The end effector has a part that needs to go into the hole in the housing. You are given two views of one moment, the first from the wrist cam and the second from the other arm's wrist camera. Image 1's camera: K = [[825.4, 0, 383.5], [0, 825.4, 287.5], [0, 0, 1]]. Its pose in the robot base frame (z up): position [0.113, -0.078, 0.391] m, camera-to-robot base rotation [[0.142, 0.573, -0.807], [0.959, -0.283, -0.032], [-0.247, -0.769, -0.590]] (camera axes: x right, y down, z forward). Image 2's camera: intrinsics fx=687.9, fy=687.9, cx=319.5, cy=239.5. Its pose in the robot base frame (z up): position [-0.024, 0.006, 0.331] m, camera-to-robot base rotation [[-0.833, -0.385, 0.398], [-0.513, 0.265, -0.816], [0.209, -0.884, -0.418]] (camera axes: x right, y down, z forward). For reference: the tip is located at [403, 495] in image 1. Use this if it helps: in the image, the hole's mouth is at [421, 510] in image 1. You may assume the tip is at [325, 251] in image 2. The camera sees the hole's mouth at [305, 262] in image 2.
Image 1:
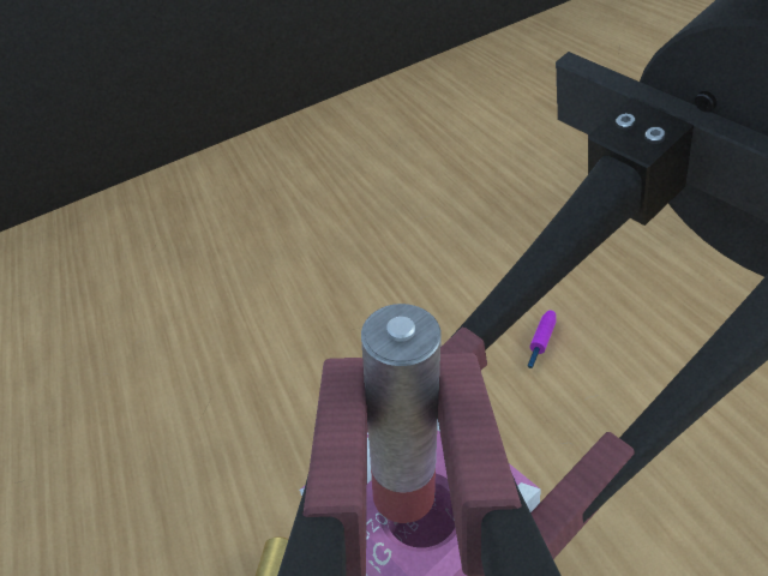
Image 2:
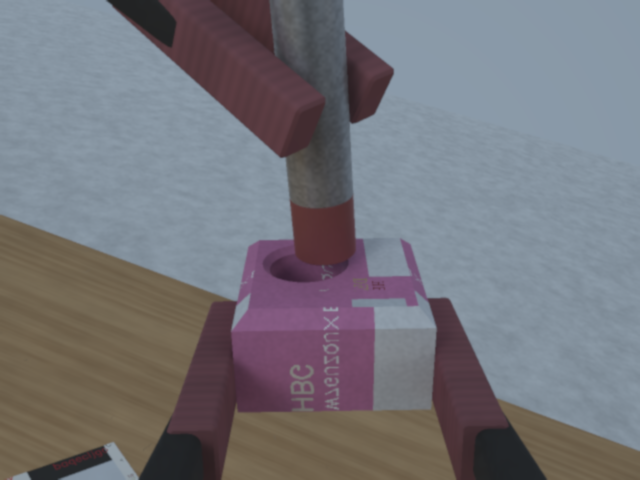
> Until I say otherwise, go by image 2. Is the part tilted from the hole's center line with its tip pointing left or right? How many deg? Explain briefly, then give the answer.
Tip at [325, 251]
30 mm back along its center line: [312, 77]
If it were straight, that would be at [323, 74]
The difference has a component of 11.6 px left
At about 6.61 px/mm, that's 11.6 / 6.61 = 1.8 mm
Its back end leans asin(1.8 / 30) = 3° that way, so its tip points right
So: 3° right

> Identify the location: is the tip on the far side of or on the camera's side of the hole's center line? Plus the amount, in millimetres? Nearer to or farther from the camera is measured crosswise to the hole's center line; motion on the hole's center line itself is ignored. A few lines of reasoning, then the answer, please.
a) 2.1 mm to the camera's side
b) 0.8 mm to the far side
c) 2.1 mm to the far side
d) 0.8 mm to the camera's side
Image 2: tip at [325, 251], hole at [305, 262]
Image 1: tip at [403, 495], hole at [421, 510]
Let g be the gap along the axis, d the offset away from image 2's camera, and s the offset to the right in image 2
s ≈ 3.4 mm
In image 2 it looks 1.7 mm out along the axis: 0.9 g + 0.44 d - 0.01 s = 1.7
In image 1 it looks -2.6 mm across the axis (right is positive): -0.81 d - 0.58 s = -2.6
Solving: g = 1.5 mm, d = 0.8 mm
So: b

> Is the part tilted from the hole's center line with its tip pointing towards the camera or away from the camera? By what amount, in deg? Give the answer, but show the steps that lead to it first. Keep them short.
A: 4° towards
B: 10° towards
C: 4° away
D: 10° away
Tip at [325, 251]
30 mm back along its center line: [312, 77]
If it were straight, that would be at [323, 74]
The difference has a component of 2.6 px towards the camera
At about 1.3 px/mm, that's 2.6 / 1.3 = 2.0 mm
Its back end leans asin(2.0 / 30) = 4° that way, so its tip points away from the camera
So: C
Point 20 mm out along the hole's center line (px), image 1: [410, 448]
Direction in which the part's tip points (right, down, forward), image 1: [0.03, 0.67, 0.74]
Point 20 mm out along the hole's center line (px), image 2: [302, 149]
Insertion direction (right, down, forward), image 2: [0.01, 0.91, 0.41]
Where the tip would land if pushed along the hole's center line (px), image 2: [325, 260]
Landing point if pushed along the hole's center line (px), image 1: [404, 500]
